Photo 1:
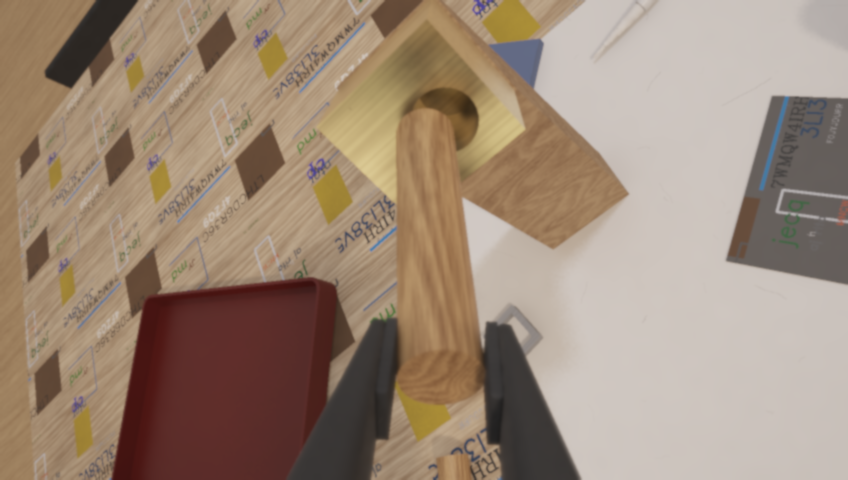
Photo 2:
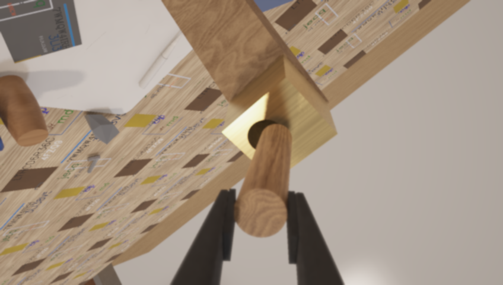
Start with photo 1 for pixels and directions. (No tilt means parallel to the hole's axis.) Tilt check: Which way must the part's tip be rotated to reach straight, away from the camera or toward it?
The tip must be rotated 11.9° away from the camera.
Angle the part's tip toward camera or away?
away
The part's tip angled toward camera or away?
toward
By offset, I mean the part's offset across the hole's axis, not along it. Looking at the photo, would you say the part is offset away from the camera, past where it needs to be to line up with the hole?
Yes
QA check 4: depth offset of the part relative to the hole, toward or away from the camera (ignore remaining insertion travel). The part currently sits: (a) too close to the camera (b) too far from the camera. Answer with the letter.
b
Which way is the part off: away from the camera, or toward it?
away
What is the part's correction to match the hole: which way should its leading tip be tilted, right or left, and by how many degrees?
Right, 5.4 degrees
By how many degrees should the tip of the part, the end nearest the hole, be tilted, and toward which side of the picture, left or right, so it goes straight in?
5.4° to the right
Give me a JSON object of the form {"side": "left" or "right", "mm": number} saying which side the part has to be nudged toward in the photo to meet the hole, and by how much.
{"side": "right", "mm": 6}
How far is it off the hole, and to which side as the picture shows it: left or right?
6 mm to the left
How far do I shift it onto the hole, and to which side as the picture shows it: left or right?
6 mm to the right
